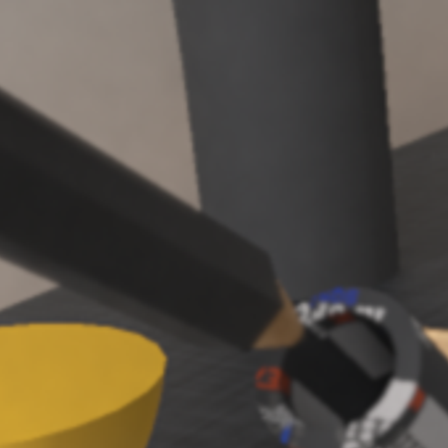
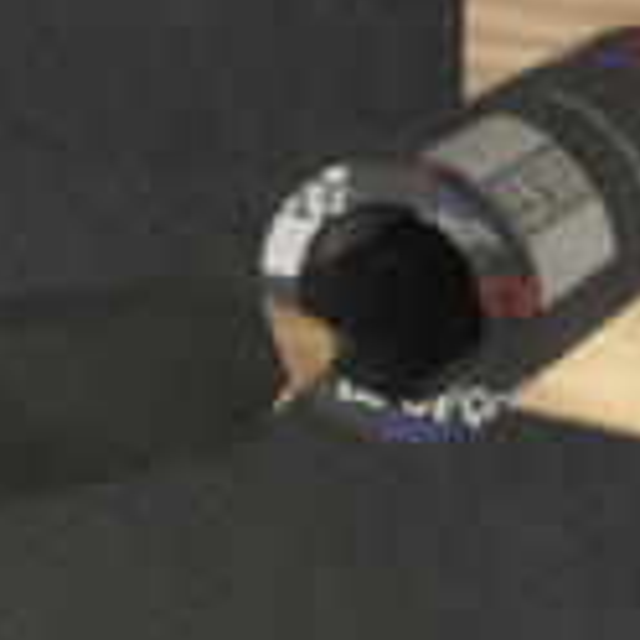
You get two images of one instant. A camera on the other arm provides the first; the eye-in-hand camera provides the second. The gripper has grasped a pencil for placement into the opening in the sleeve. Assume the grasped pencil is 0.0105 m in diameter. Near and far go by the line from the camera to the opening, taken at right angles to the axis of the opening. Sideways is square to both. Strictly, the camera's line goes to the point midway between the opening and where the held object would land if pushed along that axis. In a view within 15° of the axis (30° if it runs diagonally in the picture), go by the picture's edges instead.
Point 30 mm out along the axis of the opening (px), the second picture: (162, 446)
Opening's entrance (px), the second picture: (388, 303)
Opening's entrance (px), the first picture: (336, 369)
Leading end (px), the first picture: (304, 337)

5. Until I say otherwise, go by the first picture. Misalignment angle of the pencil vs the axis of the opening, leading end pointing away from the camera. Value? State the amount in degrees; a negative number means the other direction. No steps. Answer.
9

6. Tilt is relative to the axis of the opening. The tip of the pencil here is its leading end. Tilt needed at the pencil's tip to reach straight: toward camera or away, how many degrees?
Toward, 9°

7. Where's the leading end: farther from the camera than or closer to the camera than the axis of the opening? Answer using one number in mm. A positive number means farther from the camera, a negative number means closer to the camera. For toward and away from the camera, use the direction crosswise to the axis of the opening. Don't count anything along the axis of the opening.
0.3
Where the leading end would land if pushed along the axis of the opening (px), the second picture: (391, 307)
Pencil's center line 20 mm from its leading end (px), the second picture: (170, 369)
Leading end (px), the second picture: (341, 339)

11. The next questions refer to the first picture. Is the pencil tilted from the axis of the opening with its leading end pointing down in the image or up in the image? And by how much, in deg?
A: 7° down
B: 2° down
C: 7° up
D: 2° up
C
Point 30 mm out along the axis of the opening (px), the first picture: (192, 236)
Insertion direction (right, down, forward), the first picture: [0.44, 0.34, 0.83]
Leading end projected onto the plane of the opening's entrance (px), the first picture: (335, 367)

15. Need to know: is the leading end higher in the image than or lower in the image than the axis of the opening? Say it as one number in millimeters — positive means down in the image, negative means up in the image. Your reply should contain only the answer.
-0.1
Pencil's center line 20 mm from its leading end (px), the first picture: (208, 287)
